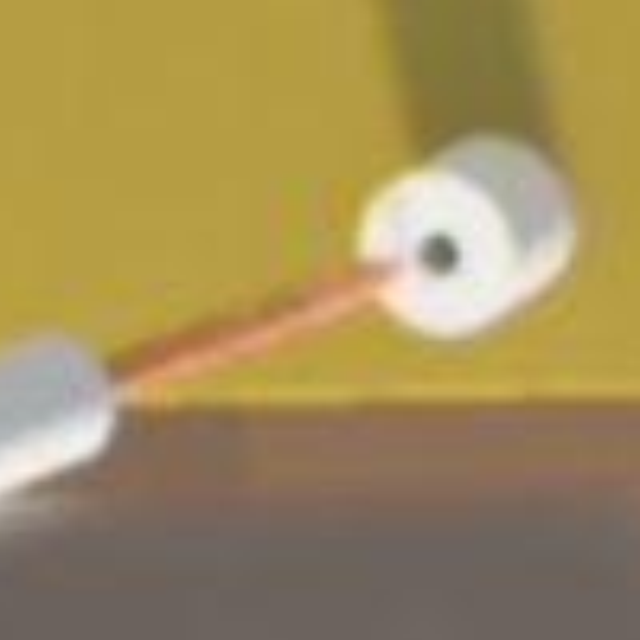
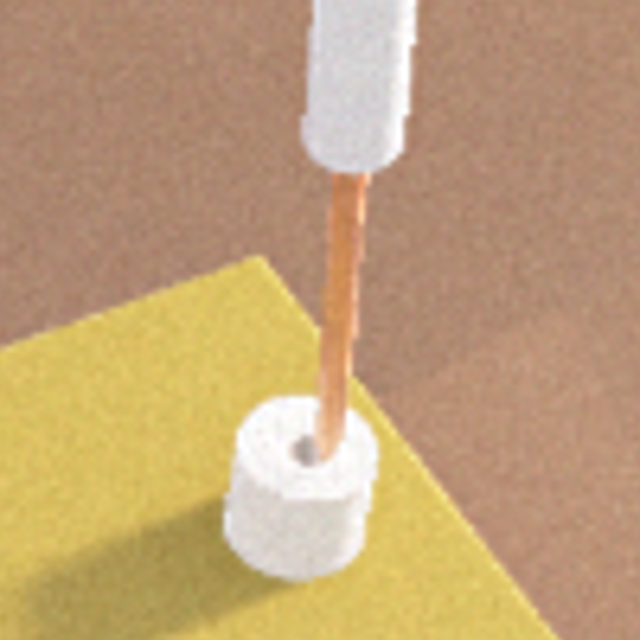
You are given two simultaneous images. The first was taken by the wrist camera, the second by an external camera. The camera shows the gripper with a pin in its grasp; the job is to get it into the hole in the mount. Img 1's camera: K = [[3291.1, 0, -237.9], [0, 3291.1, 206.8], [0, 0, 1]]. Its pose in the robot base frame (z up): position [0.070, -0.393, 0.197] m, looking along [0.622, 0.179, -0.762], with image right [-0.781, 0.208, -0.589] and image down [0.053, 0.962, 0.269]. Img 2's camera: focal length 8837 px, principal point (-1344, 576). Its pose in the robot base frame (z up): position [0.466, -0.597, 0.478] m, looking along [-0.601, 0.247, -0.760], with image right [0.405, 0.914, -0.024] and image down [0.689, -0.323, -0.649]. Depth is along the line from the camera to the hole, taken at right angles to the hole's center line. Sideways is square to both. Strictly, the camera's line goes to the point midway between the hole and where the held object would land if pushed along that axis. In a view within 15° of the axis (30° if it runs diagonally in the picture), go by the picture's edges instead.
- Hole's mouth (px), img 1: (436, 253)
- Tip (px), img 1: (406, 262)
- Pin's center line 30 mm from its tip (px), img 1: (107, 376)
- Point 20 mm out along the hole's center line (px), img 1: (265, 364)
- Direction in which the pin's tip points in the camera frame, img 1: [0.63, -0.17, 0.75]
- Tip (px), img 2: (326, 463)
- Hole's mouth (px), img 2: (307, 448)
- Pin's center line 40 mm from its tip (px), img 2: (358, 78)
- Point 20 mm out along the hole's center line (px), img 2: (343, 243)
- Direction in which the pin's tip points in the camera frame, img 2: [0.10, 0.59, 0.80]
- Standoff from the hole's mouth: 0.2 mm
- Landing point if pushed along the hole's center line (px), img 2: (326, 465)
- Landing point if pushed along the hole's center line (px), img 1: (408, 261)

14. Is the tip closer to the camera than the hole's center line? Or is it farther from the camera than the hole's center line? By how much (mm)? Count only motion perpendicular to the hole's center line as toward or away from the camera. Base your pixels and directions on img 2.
Closer, 1.2 mm

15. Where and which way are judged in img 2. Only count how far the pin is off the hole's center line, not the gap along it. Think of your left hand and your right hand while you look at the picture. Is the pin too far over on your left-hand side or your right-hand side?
It's too far over on the right-hand side.

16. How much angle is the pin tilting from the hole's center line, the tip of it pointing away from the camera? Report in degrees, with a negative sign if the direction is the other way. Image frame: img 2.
5

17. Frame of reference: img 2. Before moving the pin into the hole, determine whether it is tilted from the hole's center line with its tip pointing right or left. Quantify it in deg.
Right, 3°

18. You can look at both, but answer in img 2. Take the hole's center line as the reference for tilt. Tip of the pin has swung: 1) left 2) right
2

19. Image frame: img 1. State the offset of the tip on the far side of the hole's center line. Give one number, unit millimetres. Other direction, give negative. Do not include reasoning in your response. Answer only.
1.8
